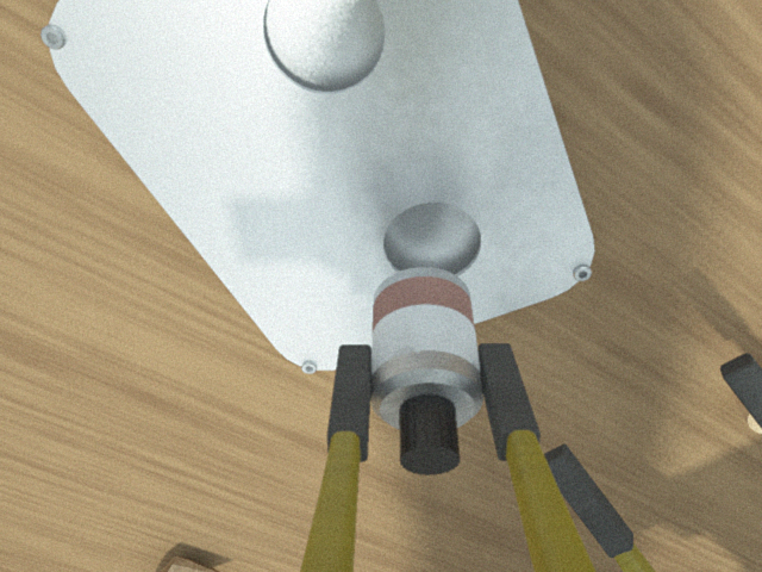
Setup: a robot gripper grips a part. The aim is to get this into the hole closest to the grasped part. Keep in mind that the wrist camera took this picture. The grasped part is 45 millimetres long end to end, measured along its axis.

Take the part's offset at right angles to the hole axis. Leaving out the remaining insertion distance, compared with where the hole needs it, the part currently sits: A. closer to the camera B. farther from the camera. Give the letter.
B
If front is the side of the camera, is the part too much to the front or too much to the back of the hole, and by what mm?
Too much to the back, 7 mm.
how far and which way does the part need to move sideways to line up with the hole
4 mm right
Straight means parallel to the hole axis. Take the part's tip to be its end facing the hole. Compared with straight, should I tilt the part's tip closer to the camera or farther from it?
Farther from the camera.
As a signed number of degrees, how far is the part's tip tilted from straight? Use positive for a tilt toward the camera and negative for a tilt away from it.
+8°
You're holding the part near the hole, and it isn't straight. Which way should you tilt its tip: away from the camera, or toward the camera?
away
